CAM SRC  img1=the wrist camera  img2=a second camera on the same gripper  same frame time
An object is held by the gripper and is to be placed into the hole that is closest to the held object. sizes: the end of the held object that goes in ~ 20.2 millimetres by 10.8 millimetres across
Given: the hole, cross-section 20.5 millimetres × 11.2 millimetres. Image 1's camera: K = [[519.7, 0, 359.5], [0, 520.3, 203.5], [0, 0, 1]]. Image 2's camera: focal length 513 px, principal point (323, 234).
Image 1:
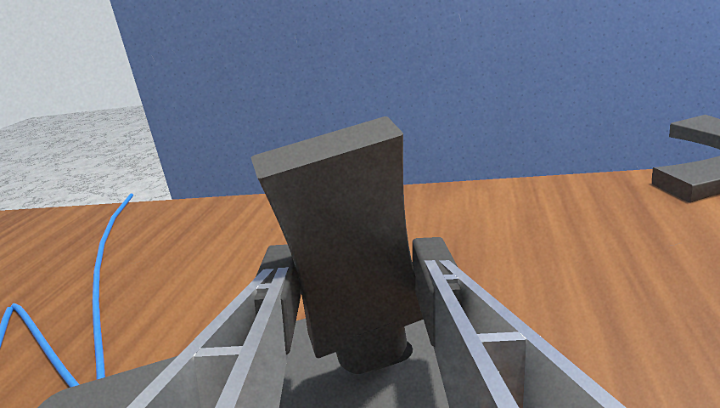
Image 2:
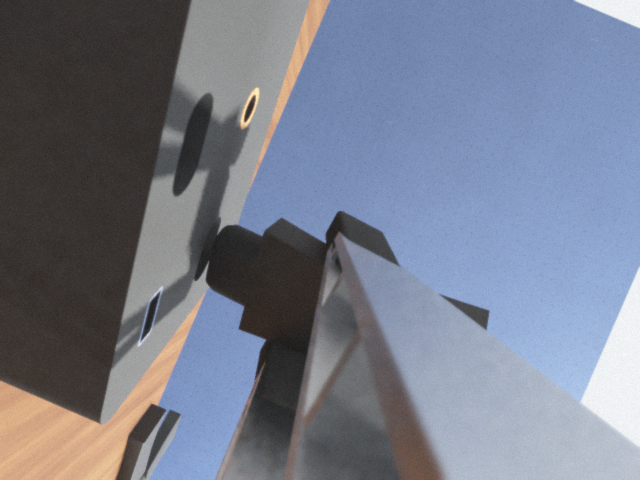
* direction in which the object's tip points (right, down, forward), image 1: [0.16, 0.81, 0.56]
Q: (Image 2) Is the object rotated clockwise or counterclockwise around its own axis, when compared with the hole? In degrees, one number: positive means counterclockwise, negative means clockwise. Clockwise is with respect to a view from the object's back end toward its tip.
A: -0.2
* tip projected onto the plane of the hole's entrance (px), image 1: (375, 365)
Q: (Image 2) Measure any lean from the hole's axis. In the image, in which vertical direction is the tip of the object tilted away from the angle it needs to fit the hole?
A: Up
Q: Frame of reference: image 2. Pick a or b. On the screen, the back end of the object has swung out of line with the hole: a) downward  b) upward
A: a
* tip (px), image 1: (373, 354)
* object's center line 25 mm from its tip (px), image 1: (359, 291)
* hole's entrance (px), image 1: (379, 355)
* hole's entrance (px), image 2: (207, 249)
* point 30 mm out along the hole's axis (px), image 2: (308, 292)
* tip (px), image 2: (218, 255)
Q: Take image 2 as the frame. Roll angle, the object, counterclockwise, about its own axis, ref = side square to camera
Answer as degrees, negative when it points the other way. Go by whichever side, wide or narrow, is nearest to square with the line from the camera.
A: +35.0
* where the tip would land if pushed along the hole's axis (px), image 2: (204, 248)
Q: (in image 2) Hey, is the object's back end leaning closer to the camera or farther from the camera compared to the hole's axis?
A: closer
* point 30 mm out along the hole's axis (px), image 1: (365, 267)
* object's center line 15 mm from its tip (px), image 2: (267, 278)
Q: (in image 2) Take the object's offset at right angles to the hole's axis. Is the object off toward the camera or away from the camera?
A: toward the camera
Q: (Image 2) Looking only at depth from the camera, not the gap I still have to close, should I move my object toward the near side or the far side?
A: Toward the far side.
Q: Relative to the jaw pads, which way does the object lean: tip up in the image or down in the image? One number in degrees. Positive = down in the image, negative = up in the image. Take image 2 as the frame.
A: +7.4
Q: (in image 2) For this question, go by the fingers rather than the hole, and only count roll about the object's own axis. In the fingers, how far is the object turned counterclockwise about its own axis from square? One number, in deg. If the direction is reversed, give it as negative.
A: +16.0
